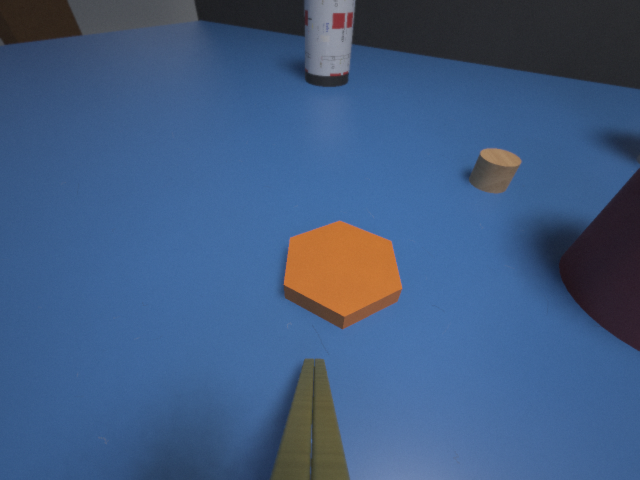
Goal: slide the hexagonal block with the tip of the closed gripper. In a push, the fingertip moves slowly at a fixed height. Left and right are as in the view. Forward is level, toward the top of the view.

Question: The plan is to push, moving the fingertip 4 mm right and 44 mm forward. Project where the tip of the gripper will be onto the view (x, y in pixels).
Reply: (322, 285)

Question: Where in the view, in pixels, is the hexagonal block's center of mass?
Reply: (341, 268)

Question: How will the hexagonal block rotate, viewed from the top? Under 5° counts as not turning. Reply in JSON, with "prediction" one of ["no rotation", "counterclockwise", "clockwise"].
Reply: {"prediction": "clockwise"}
